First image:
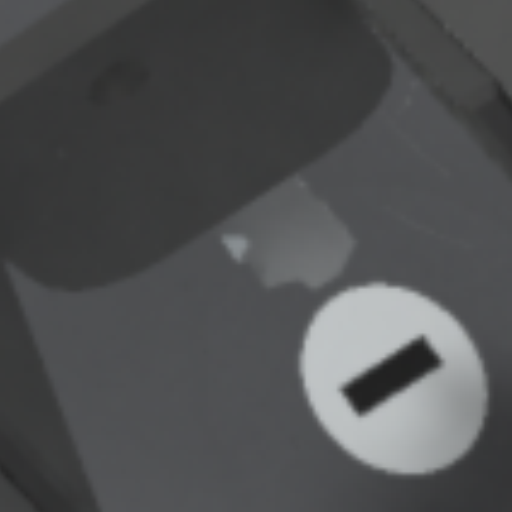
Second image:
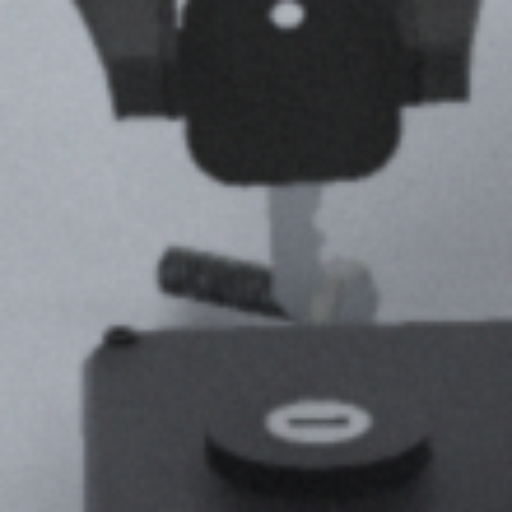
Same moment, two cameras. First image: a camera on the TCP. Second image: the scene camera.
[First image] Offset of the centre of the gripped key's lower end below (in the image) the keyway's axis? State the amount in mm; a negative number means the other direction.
-3.0
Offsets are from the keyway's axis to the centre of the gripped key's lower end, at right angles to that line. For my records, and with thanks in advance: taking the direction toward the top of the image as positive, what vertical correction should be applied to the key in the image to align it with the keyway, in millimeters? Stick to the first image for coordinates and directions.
-3.0 mm
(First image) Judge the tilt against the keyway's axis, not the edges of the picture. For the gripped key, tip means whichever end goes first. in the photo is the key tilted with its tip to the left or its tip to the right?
left
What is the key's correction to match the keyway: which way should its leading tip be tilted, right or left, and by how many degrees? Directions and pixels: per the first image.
Right, 2 degrees
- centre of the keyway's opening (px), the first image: (391, 376)
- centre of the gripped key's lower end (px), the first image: (318, 270)
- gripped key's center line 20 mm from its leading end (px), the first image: (223, 177)
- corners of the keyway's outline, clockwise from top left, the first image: (338, 388), (422, 333), (445, 364), (359, 418)
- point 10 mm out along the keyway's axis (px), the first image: (347, 340)
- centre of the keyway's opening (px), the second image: (318, 422)
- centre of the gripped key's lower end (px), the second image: (302, 315)
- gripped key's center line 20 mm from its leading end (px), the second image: (295, 166)
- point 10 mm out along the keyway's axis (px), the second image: (317, 350)
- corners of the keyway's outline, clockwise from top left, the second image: (287, 419), (348, 417), (349, 425), (288, 426)
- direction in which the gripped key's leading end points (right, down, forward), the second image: [0.01, 0.90, 0.43]
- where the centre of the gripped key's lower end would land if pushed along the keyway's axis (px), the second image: (305, 430)
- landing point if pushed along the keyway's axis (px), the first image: (388, 332)
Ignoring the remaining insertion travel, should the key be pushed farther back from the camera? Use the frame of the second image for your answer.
Yes.
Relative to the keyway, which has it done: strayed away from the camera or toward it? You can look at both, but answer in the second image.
toward
